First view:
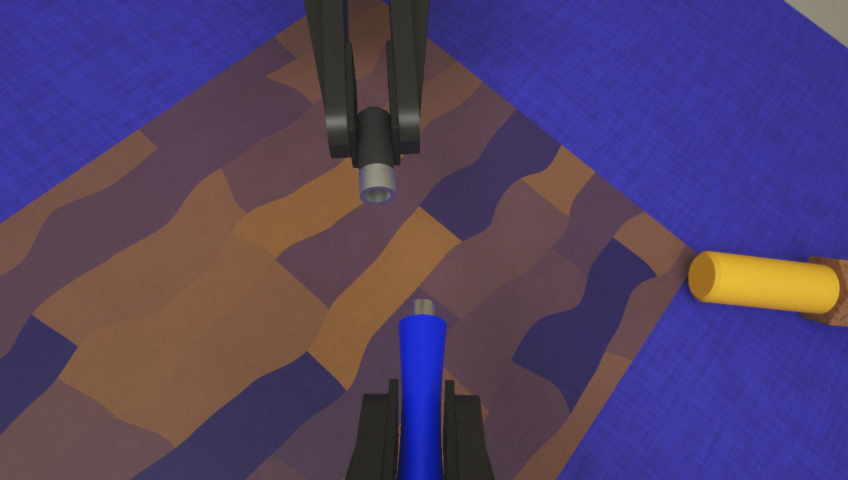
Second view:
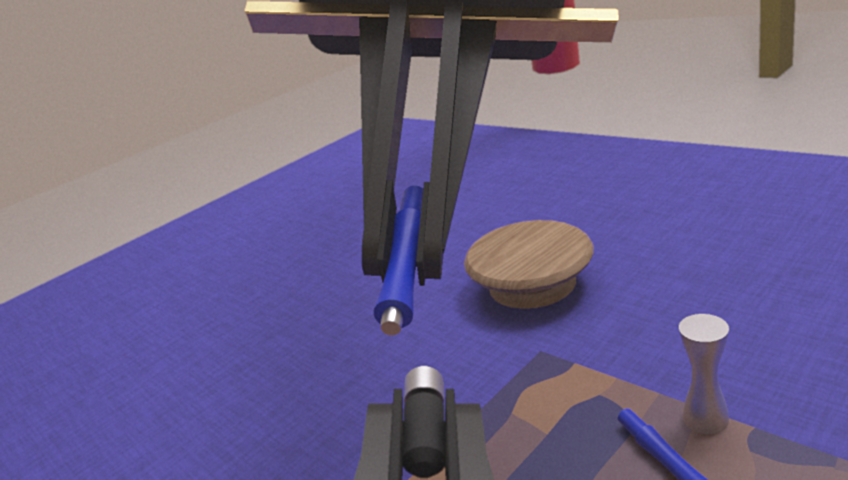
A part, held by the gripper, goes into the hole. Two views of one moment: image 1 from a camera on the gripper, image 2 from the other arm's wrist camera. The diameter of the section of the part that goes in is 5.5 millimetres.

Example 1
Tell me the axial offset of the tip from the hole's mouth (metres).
0.0258 m
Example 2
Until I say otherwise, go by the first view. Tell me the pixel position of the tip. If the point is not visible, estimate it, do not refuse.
[422, 304]
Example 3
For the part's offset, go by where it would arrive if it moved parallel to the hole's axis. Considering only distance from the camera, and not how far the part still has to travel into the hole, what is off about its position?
It is too far from the camera
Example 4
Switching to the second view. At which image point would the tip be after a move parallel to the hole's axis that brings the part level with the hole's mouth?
[385, 398]
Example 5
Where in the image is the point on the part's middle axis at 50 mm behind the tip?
[411, 217]
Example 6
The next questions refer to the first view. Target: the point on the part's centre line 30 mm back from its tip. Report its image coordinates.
[420, 438]
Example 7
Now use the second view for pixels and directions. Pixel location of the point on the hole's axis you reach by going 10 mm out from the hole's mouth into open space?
[424, 352]
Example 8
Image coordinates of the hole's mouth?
[424, 381]
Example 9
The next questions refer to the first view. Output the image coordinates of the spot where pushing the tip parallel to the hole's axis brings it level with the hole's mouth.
[414, 204]
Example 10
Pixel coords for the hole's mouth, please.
[377, 196]
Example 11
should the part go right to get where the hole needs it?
no
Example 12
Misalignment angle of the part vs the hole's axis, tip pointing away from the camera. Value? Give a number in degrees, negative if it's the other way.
7
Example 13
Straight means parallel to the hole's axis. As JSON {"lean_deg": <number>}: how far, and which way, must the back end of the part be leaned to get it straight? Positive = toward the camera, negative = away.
{"lean_deg": -7}
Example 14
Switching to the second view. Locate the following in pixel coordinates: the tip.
[390, 328]
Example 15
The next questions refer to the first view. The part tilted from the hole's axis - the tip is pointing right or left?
right
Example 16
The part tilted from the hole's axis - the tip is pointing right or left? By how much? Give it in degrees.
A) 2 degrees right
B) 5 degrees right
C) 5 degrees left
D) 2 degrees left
B
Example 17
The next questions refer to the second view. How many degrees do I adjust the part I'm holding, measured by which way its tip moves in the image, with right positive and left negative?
5°
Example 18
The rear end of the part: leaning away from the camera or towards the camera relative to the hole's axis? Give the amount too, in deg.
towards, 8 degrees
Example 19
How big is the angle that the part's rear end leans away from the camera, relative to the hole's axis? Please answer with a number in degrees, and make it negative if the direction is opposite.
-8
